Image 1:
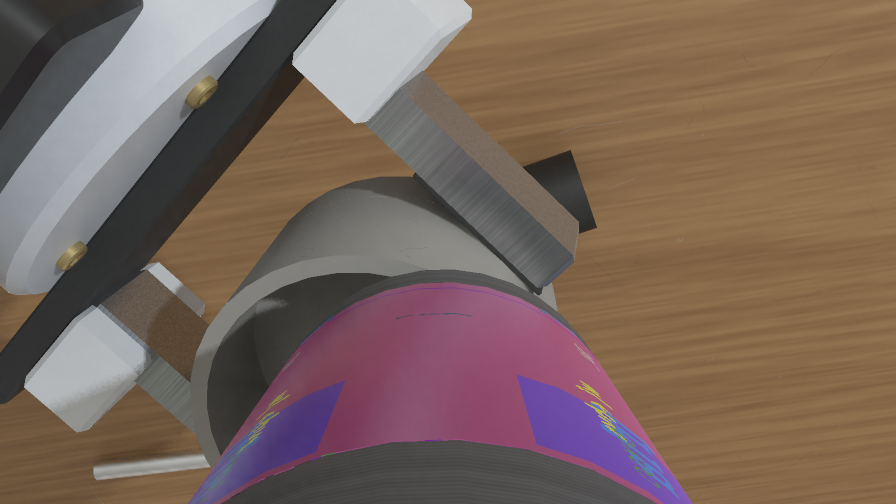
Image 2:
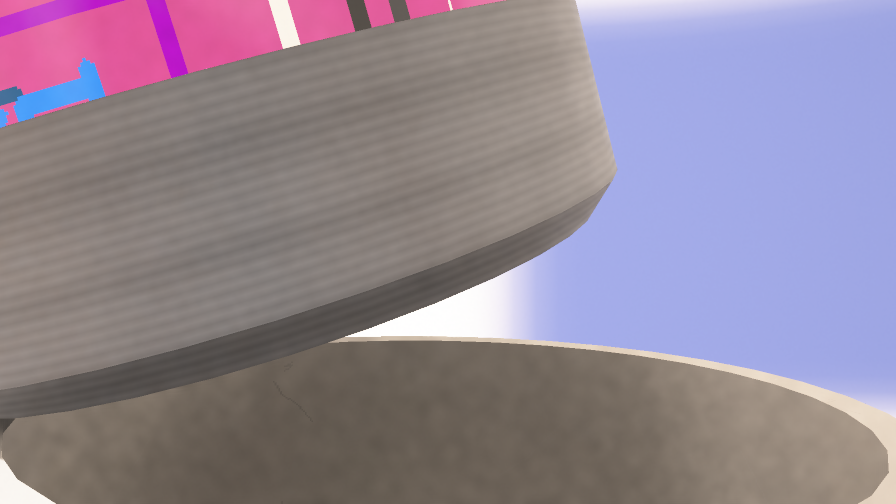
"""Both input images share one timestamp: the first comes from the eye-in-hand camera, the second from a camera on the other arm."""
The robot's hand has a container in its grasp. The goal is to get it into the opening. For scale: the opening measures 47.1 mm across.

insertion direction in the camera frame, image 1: [0.12, -0.40, 0.91]
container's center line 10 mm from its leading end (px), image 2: [240, 136]
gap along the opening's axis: 6.3 mm
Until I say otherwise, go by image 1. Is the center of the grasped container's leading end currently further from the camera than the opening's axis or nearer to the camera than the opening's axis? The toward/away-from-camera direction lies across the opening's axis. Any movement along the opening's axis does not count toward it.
nearer
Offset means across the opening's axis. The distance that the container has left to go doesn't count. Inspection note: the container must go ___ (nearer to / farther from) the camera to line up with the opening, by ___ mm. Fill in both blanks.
Farther from, 6.5 mm
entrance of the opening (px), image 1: [368, 424]
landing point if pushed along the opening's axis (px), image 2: [287, 381]
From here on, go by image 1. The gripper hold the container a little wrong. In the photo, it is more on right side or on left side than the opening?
Right side
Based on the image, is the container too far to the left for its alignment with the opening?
No
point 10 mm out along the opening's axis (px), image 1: [353, 468]
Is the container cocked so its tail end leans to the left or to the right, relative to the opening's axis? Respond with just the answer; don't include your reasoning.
right
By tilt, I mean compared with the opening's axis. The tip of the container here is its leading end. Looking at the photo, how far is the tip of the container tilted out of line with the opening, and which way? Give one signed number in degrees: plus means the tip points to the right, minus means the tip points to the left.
-2.6°
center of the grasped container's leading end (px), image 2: [287, 285]
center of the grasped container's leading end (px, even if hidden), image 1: [443, 433]
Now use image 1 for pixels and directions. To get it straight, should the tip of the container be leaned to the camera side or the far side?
Lean it 17.5° to the camera side.
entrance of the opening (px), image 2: [445, 404]
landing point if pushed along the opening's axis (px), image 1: [448, 407]
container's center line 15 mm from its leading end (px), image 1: [442, 476]
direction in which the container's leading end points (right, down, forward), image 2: [0.27, 0.95, 0.16]
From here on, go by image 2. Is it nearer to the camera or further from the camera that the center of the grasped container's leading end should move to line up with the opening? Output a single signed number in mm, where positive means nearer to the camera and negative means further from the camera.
6.8
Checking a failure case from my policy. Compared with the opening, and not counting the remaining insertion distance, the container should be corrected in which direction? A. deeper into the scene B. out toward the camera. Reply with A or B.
B
